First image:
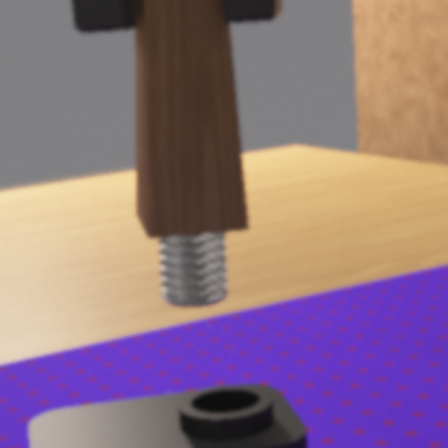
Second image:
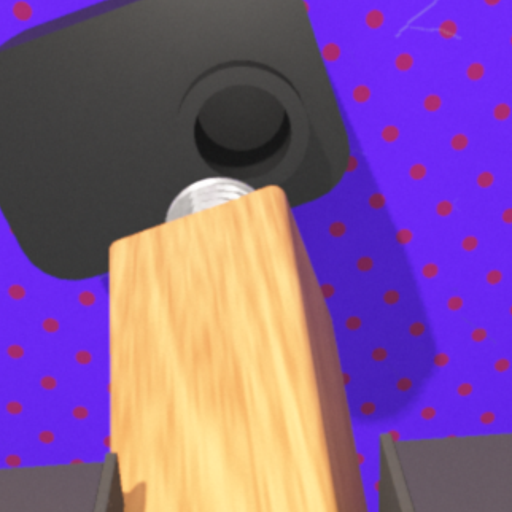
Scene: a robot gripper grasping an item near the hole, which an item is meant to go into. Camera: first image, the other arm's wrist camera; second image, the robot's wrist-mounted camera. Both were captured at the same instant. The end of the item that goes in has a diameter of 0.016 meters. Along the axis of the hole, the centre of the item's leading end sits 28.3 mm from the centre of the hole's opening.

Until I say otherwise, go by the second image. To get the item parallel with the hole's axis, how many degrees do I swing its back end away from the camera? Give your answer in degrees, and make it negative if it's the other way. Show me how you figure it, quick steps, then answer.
If it were straight, the item would be seen about 22° from end-on
It's seen about 26° from end-on
Its back end leans 26 - 22 = 4° away from the camera, so its leading end points toward the camera
Answer: -4
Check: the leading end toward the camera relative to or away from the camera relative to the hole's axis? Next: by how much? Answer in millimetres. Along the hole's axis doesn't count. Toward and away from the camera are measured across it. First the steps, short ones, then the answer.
The second image: leading end at (218, 225), hole at (242, 133)
The first image: leading end at (194, 296), hole at (225, 400)
Let g be the gap along the axis, d the offset away from the second image's camera, and s the offset to the right in the second image
s ≈ -4.2 mm
In the second image it looks 13.1 mm out along the axis: 0.27 g + 0.96 d + 0.05 s = 13.1
In the first image it looks 24.7 mm out along the axis: 0.94 g - 0.34 d - 0.06 s = 24.7
Solving: g = 28.2 mm, d = 5.9 mm
Answer: away, 5.9 mm
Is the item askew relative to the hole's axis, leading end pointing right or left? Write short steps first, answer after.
Leading end at (218, 225)
50 mm back along its center line: (243, 462)
If it were straight, that would be at (215, 429)
The difference has a component of 27.2 px right
At about 10.94 px/mm, that's 27.2 / 10.94 = 2.5 mm
Its back end leans asin(2.5 / 50) = 3° that way, so its leading end points left
Answer: left
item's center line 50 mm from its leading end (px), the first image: (184, 78)
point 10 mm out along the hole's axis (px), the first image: (222, 362)
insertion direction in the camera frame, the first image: [0.07, 0.95, 0.31]
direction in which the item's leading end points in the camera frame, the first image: [0.02, 0.92, 0.39]
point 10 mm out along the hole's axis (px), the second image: (244, 149)
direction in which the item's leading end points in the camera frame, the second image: [-0.12, -0.45, 0.88]
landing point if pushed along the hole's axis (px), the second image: (219, 166)
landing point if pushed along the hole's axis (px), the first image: (204, 410)
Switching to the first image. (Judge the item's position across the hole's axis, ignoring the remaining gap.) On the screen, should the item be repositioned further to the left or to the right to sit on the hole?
It should be repositioned further to the right.
